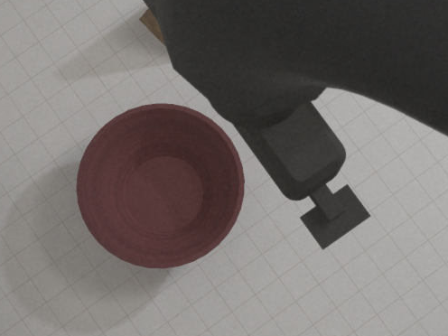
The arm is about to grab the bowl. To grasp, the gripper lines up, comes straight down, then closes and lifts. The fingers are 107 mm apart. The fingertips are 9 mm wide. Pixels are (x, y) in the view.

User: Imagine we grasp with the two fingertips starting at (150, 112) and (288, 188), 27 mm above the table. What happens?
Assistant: A finger hits the bowl on the way in.
